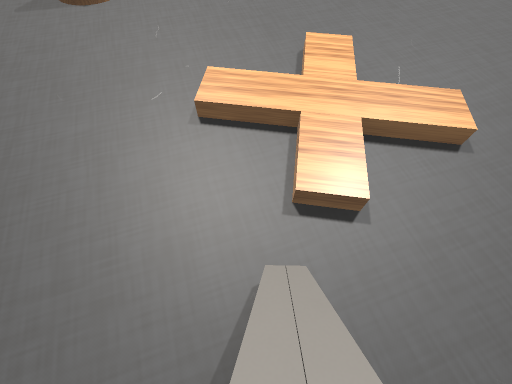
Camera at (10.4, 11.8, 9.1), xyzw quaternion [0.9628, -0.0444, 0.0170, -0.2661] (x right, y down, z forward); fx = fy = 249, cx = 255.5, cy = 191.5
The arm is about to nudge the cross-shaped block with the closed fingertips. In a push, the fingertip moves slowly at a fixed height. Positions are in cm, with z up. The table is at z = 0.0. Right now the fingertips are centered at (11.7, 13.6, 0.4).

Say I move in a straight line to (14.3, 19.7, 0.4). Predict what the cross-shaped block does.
It slides along with almost no turn.

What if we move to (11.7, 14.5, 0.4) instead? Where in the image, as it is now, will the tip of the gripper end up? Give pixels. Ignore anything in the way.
(280, 251)

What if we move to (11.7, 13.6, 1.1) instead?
(286, 270)

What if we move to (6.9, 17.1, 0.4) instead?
(153, 198)
